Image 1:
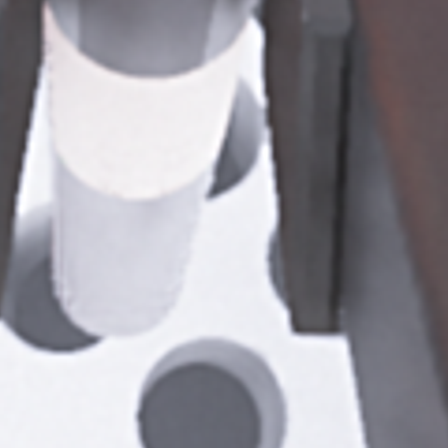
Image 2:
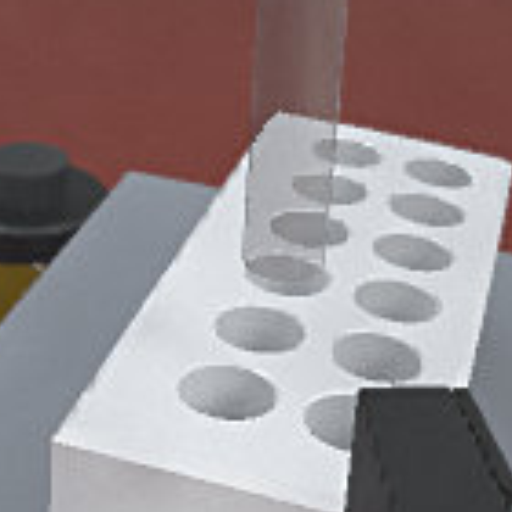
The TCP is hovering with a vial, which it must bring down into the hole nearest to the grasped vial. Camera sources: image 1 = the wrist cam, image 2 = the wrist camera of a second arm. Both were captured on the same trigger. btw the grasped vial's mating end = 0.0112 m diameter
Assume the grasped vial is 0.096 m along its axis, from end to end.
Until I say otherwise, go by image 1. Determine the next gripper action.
Tilt the vial's tail end 7° down in the image, pivoting on its lower end. Move the vial 5.5 mm left and 1.7 mm up in the image. Then push it straight in.
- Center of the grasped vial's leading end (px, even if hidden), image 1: [118, 272]
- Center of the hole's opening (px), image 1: [62, 275]
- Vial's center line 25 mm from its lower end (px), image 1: [126, 198]
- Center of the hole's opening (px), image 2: [227, 389]
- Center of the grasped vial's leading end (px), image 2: [282, 268]
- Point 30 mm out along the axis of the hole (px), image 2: [247, 199]
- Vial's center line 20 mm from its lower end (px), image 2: [294, 126]
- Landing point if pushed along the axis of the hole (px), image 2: [266, 388]
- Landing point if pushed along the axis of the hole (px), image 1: [121, 294]
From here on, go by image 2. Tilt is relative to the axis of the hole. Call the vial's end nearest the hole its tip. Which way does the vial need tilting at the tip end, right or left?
Left
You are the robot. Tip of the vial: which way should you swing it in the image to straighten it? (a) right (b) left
b
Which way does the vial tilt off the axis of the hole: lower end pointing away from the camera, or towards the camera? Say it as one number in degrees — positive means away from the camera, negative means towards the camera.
-7
